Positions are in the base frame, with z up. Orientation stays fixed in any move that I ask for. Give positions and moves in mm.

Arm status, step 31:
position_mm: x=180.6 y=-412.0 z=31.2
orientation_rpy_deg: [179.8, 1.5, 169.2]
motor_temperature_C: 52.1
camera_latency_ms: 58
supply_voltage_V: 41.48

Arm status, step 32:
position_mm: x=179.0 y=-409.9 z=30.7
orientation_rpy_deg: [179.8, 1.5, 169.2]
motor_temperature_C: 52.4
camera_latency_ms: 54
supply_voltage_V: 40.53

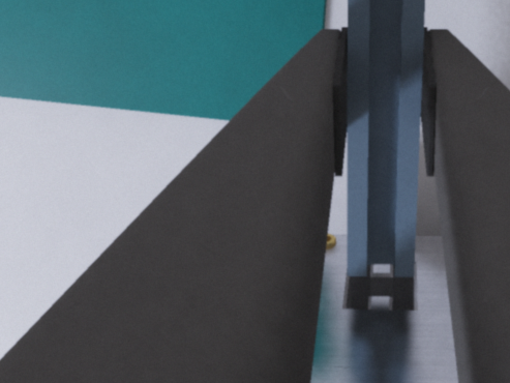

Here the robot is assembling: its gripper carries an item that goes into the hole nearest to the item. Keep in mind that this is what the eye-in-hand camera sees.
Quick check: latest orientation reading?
[179.8, 1.5, 169.2]
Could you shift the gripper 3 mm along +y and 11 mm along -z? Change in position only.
x=0.0 y=3.0 z=-11.0
